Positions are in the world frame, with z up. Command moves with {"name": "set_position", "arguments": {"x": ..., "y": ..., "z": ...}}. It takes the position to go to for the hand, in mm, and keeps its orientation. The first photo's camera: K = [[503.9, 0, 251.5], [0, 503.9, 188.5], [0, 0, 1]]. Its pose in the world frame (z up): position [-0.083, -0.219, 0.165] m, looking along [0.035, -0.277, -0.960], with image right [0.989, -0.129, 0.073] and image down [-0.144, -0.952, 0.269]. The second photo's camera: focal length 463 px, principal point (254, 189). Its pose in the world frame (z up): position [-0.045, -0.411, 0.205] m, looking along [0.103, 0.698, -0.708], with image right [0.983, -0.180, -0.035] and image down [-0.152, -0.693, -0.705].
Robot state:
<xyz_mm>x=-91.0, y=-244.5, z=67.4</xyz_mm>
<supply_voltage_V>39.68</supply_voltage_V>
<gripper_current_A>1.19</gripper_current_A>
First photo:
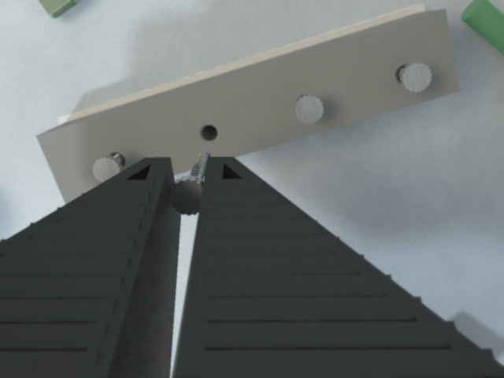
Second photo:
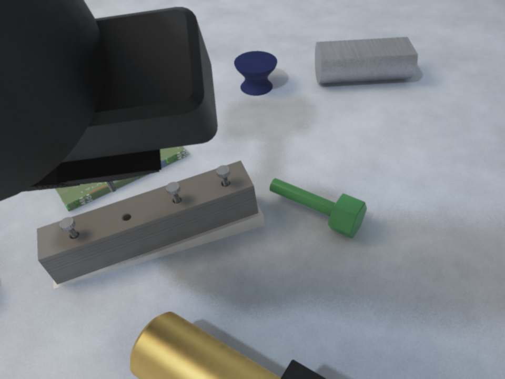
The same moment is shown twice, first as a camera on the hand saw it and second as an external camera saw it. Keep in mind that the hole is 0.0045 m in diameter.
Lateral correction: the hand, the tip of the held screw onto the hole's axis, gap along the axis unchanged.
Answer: {"name": "set_position", "arguments": {"x": -91.7, "y": -243.2, "z": 67.4}}
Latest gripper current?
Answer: 1.19 A
